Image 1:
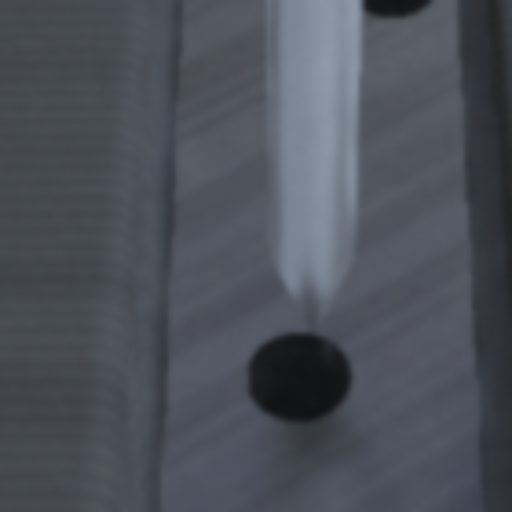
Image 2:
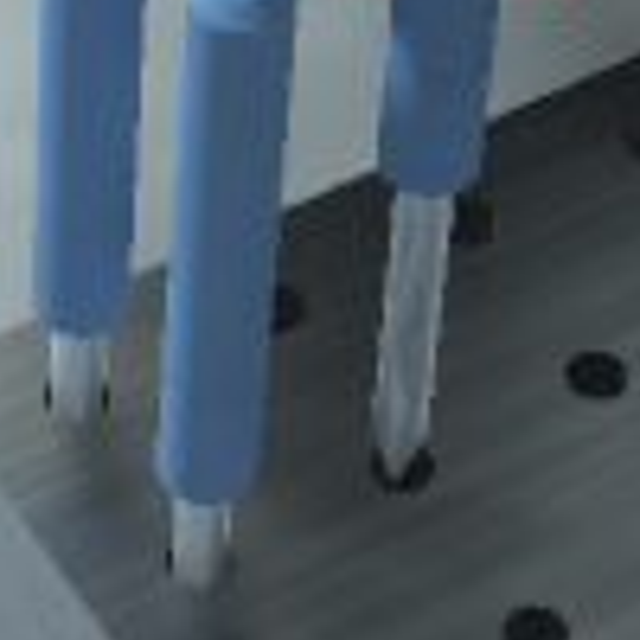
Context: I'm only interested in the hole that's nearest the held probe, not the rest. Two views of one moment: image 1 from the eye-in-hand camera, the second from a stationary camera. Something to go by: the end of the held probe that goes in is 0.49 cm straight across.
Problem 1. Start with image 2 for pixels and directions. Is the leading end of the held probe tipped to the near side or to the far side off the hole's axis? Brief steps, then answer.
Leading end at (394, 478)
50 mm back along its center line: (436, 87)
If it were straight, that would be at (440, 110)
The difference has a component of 23.0 px to the far side
At about 8.76 px/mm, that's 23.0 / 8.76 = 2.6 mm
Its top leans asin(2.6 / 50) = 3° that way, so its leading end points to the near side
Final answer: near side
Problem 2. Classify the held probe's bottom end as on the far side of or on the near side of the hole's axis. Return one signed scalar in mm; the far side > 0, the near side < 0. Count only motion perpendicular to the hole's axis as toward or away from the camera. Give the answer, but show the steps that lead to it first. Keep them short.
Image 2: leading end at (394, 478), hole at (402, 466)
Image 1: leading end at (312, 324), hole at (298, 376)
Let g be the gap along the axis, d the offset away from image 2's camera, and s the offset to the right in image 2
s ≈ -0.6 mm
In image 2 it looks -1.2 mm out along the axis: 0.62 g + 0.78 d = -1.2
In image 1 it looks 2.8 mm out along the axis: 0.6 g - 0.8 d + 0.08 s = 2.8
Solving: g = 1.3 mm, d = -2.6 mm
Final answer: -2.6
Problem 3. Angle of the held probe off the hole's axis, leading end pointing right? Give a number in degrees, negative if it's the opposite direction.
1
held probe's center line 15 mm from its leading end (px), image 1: (313, 160)
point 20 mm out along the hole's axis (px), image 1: (295, 140)
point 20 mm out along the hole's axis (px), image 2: (419, 327)
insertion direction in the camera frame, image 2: [-0.04, 0.65, 0.76]
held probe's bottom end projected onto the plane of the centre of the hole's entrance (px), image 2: (393, 487)
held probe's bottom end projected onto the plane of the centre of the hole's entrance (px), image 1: (312, 339)
